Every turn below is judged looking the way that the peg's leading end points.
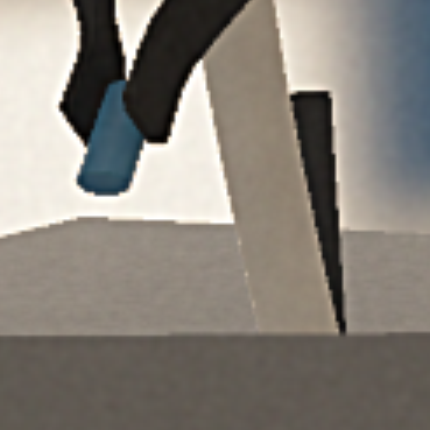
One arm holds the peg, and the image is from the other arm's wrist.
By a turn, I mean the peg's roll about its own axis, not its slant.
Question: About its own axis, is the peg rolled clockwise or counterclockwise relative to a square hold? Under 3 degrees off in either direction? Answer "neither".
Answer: Counterclockwise
